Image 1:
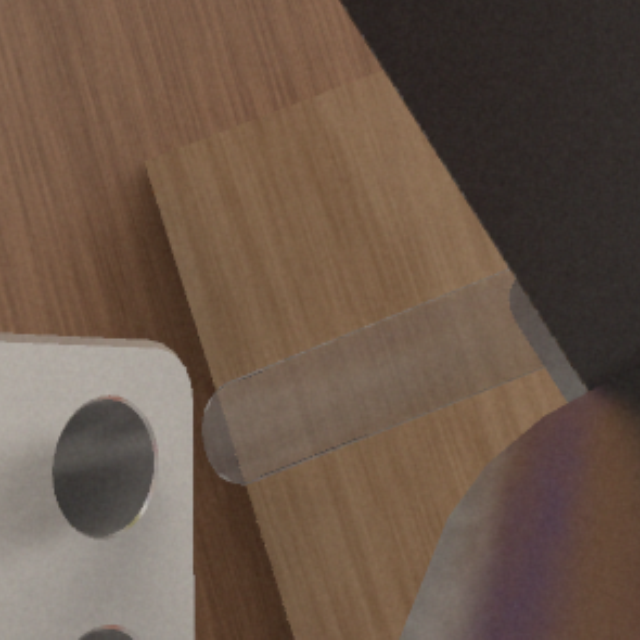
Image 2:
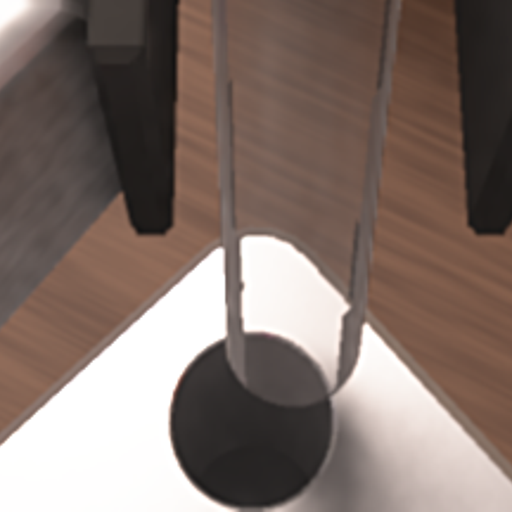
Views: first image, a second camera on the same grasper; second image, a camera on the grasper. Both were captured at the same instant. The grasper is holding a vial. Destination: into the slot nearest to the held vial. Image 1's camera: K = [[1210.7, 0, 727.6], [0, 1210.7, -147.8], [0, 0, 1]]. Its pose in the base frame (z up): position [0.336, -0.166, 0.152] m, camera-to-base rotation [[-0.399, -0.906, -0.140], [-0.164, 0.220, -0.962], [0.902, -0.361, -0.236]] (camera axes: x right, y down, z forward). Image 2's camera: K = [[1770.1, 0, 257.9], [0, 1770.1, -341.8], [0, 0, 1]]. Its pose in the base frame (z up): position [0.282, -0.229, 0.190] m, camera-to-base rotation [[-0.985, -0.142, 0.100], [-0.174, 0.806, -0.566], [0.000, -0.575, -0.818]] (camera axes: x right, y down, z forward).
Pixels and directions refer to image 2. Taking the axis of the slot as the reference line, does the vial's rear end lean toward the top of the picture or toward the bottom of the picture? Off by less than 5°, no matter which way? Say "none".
Up

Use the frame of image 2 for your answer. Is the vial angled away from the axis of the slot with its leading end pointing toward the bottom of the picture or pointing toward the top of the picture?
Down

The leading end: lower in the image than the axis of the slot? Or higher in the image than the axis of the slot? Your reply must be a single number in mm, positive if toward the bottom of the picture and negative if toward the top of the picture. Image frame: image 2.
-3
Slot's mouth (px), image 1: (107, 465)
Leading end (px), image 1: (232, 435)
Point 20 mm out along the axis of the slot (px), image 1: (269, 415)
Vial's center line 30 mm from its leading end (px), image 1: (493, 330)
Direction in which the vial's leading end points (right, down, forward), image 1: [-0.91, 0.40, 0.13]
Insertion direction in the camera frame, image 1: [-0.90, 0.36, 0.24]
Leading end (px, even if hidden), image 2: (293, 341)
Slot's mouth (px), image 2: (252, 418)
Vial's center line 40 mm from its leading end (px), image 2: (303, 71)
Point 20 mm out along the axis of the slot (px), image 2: (251, 353)
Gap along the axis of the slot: 12 mm
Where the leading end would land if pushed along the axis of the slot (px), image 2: (291, 380)
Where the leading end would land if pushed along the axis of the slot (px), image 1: (140, 463)

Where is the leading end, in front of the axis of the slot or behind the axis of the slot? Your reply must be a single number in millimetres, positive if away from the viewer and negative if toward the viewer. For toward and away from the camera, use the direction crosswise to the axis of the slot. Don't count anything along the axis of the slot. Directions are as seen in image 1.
+4

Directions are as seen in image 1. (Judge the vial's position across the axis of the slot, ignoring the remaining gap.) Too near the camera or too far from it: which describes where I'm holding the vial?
Too far from it.
